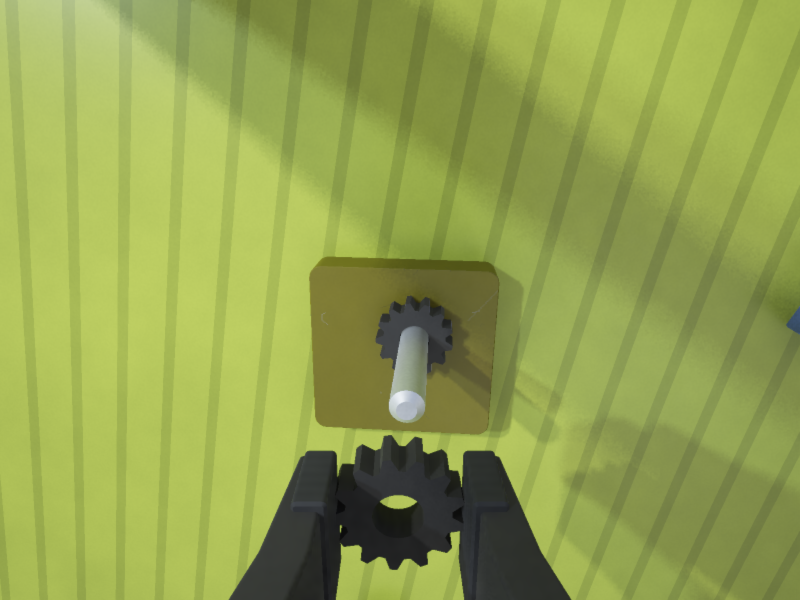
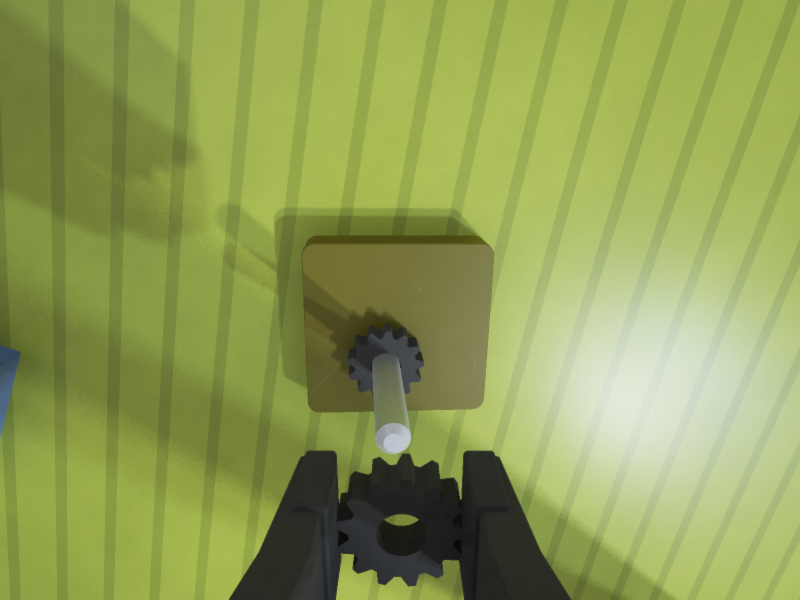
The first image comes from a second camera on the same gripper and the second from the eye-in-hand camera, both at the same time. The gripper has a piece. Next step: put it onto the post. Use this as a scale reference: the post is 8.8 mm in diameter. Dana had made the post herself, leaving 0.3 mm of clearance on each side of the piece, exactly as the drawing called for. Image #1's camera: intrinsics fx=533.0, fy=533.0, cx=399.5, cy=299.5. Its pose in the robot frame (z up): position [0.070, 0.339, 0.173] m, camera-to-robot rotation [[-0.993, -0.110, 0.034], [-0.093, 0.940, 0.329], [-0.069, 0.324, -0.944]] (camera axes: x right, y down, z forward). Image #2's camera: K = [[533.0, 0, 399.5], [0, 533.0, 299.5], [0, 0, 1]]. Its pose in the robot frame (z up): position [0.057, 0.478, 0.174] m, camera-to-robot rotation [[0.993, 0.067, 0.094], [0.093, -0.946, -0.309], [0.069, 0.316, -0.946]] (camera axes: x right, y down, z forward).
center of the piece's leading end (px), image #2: (401, 506)
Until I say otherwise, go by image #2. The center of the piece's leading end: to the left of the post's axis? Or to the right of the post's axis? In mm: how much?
0.3 mm right
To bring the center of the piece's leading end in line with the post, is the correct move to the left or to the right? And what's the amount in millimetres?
0.3 mm left
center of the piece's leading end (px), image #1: (398, 488)
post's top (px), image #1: (406, 410)
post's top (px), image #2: (393, 442)
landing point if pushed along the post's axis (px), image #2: (394, 434)
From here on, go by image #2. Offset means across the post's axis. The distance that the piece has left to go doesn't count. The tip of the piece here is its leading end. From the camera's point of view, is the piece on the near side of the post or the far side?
The near side.
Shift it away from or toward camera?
Away
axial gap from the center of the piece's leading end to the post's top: 25.1 mm
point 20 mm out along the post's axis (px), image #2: (399, 498)
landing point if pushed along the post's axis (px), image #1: (406, 419)
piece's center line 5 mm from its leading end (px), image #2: (401, 524)
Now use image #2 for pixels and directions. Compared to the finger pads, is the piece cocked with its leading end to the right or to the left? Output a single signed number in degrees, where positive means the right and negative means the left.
0
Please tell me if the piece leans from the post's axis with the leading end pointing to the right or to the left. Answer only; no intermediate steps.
right
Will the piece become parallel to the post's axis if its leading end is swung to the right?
no
